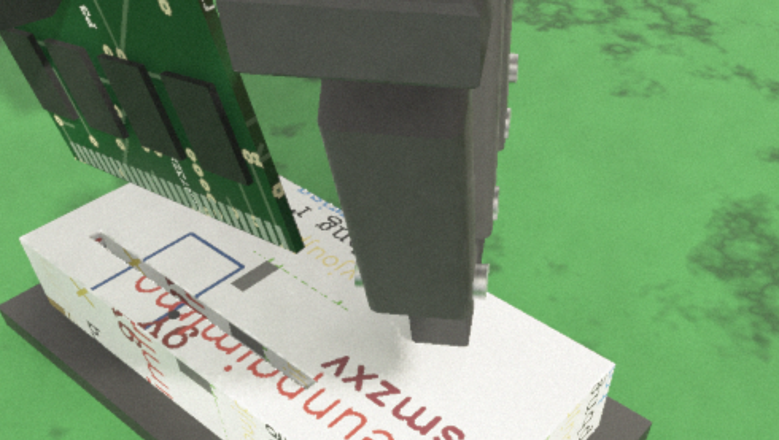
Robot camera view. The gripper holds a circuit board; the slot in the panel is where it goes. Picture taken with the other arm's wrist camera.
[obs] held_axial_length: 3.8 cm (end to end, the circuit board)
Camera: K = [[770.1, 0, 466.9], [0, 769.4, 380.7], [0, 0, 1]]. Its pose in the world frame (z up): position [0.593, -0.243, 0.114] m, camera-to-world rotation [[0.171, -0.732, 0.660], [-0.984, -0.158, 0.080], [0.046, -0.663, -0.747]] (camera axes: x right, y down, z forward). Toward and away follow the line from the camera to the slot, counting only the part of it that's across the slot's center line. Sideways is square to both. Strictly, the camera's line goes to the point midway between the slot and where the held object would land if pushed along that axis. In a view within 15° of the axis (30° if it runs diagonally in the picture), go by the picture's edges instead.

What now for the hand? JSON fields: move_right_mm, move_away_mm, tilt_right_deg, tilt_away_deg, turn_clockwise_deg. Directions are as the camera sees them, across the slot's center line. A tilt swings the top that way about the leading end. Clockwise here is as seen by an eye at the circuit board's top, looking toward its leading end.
{"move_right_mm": -1.8, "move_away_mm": 2.1, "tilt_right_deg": 10, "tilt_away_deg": -7, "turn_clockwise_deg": 0}

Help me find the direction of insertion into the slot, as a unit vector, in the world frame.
[0.00, 0.00, -1.00]

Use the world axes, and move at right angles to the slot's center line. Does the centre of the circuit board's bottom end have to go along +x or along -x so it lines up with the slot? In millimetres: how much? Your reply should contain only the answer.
+x, 0.8 mm

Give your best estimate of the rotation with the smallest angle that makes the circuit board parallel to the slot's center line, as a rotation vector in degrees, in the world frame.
[12, 0, 0]

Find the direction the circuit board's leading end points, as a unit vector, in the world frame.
[-0.01, -0.20, -0.98]
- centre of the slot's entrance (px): (194, 302)
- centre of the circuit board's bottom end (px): (176, 198)
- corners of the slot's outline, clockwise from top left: (90, 236), (101, 231), (315, 379), (305, 388)
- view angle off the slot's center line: 49°
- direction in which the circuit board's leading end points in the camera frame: [0.15, 0.68, 0.71]
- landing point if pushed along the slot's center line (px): (207, 308)
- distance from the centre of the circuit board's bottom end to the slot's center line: 2.7 mm
